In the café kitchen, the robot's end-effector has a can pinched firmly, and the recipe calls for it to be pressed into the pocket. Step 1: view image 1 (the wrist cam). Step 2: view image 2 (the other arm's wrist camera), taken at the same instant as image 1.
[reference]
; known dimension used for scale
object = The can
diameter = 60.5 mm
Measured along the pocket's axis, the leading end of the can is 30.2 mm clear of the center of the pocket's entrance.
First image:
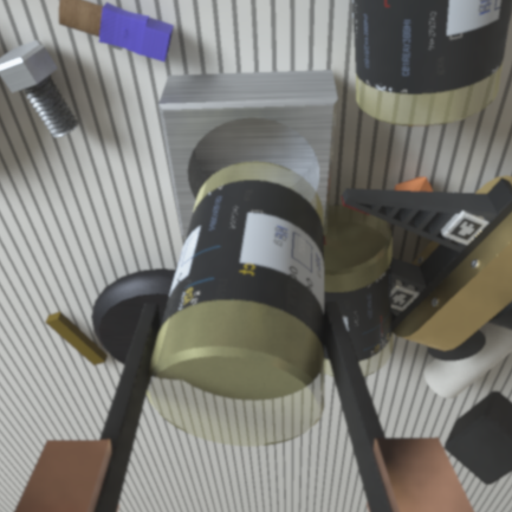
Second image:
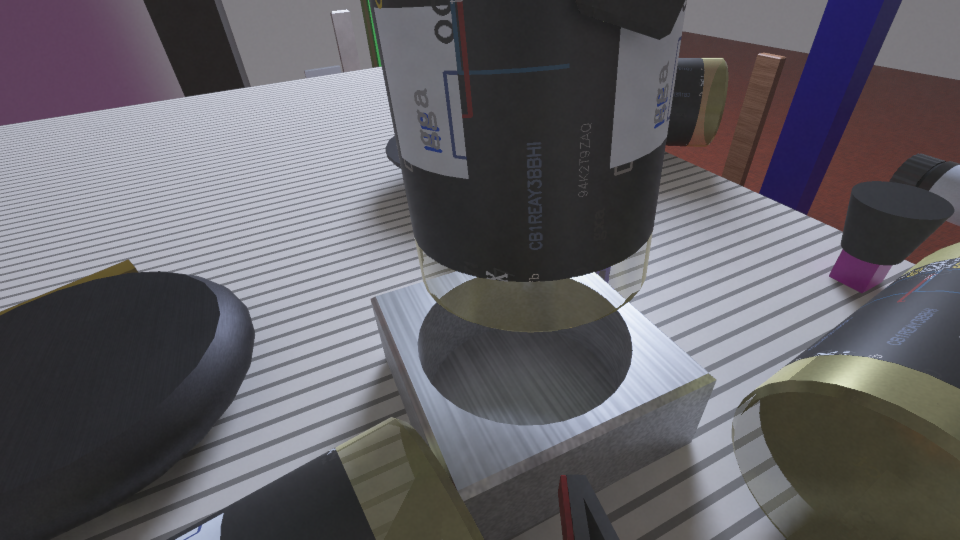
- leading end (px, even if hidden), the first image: (259, 213)
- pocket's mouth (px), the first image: (253, 178)
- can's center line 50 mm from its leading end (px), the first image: (248, 290)
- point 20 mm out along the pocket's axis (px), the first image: (251, 201)
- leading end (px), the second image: (531, 263)
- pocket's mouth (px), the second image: (522, 333)
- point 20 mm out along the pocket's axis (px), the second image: (523, 285)
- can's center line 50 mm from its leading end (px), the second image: (526, 70)
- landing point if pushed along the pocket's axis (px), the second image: (529, 340)
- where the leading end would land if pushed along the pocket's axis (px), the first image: (260, 177)
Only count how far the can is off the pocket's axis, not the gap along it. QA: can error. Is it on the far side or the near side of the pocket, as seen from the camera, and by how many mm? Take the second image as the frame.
Near side, 3.1 mm
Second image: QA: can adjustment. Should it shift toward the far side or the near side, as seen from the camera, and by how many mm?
Far side, 3.1 mm
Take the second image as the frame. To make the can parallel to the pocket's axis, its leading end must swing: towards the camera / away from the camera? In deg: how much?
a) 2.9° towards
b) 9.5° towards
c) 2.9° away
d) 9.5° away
c
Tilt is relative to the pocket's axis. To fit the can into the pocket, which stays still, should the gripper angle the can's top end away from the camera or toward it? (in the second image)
Angle the top end 2.9 degrees toward the camera.
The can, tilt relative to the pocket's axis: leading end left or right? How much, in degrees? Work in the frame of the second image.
right, 2.3°
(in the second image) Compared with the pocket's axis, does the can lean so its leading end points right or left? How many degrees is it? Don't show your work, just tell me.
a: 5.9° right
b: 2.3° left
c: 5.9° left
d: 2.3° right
d
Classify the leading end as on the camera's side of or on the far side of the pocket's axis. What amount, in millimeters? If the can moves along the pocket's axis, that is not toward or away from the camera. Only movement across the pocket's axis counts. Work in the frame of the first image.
camera's side, 0.6 mm
